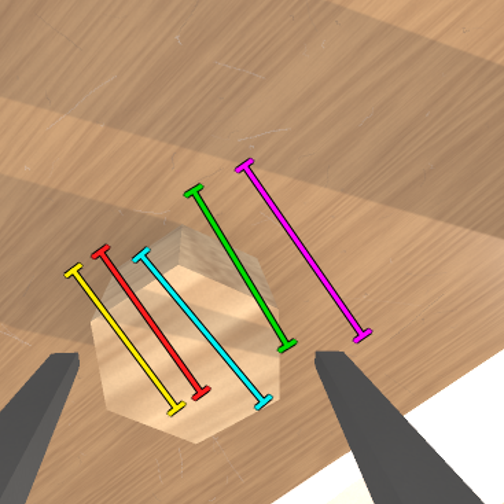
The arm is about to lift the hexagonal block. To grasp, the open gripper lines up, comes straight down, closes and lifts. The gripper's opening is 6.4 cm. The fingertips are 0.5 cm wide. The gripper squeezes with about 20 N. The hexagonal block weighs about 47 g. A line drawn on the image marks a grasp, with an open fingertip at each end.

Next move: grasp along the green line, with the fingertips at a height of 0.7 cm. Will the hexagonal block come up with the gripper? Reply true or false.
false
